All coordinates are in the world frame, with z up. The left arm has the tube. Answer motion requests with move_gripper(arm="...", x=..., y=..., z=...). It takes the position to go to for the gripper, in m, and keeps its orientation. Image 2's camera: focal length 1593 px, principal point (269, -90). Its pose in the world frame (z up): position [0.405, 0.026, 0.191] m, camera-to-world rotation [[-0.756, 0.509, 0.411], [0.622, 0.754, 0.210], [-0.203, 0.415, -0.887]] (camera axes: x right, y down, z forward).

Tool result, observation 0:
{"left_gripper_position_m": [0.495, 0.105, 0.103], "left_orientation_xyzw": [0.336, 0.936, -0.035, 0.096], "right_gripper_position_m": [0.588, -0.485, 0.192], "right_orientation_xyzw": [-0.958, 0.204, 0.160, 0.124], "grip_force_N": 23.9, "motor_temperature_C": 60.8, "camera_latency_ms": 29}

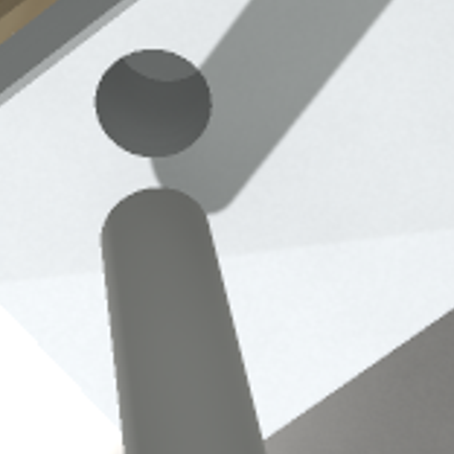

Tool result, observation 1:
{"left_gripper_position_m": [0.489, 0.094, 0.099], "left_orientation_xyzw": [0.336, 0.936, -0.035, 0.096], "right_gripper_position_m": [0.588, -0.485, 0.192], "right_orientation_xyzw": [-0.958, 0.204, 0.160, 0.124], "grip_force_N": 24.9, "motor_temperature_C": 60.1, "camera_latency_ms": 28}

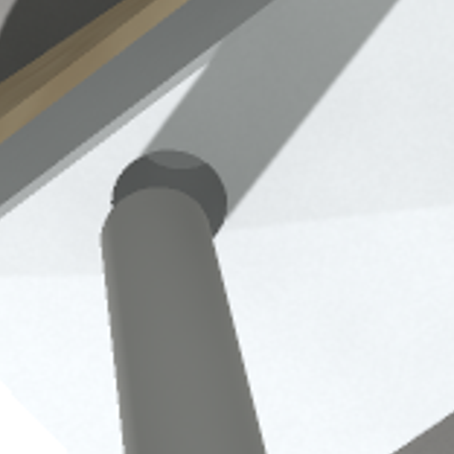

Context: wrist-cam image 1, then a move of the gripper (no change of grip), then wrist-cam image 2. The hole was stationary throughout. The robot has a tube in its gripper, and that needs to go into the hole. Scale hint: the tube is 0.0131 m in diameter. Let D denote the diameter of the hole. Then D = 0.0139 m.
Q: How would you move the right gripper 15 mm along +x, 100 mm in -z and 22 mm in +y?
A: move_gripper(arm="right", x=0.603, y=-0.463, z=0.092)
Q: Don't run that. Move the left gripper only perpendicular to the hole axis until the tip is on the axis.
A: move_gripper(arm="left", x=0.486, y=0.093, z=0.098)
